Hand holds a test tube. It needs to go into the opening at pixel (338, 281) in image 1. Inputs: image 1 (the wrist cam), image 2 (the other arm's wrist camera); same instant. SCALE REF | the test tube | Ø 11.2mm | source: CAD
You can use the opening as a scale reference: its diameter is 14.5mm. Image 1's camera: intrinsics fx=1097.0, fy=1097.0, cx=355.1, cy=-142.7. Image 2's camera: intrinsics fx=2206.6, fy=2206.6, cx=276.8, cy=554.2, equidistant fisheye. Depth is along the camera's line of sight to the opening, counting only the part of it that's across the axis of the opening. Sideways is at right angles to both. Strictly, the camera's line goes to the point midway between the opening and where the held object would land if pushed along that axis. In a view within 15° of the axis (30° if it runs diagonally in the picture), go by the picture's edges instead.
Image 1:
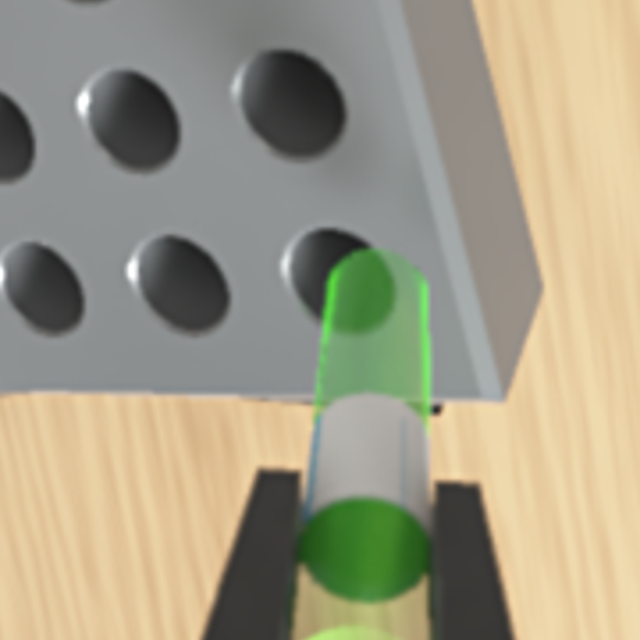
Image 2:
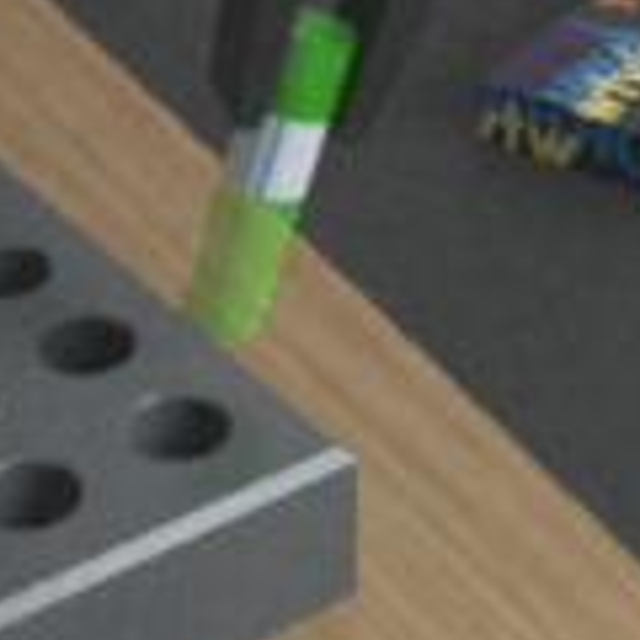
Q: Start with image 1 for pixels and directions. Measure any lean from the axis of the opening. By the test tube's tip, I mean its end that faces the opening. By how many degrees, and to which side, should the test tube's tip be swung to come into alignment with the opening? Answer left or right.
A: 16 degrees, right
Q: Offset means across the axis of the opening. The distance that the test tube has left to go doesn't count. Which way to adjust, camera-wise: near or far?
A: Far.
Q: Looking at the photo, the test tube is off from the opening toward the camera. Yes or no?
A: Yes
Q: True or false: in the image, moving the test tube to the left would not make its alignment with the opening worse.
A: True
